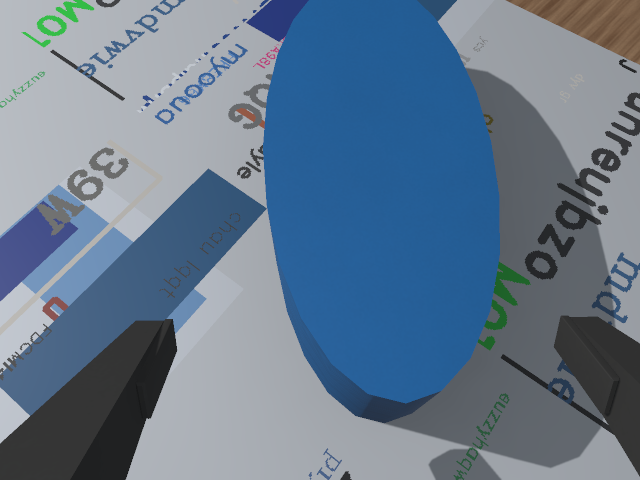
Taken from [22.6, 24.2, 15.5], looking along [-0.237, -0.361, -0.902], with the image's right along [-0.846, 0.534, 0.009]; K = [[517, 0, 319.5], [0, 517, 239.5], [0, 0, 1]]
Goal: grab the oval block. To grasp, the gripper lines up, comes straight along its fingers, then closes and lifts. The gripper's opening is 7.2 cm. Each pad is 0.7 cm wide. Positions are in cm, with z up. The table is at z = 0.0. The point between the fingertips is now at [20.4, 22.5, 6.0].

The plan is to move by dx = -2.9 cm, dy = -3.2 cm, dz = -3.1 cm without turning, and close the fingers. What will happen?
It's held firmly, and lifts cleanly.

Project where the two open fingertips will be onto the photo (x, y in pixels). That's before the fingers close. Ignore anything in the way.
[248, 214] and [506, 212]

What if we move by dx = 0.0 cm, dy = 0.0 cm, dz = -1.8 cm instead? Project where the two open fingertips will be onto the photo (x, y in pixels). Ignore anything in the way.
[195, 355] and [522, 352]

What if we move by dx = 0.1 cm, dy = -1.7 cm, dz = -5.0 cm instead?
[189, 331] and [439, 329]

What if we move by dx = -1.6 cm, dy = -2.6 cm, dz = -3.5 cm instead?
[218, 257] and [479, 255]

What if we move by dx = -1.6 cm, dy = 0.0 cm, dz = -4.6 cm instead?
[269, 348] and [529, 345]
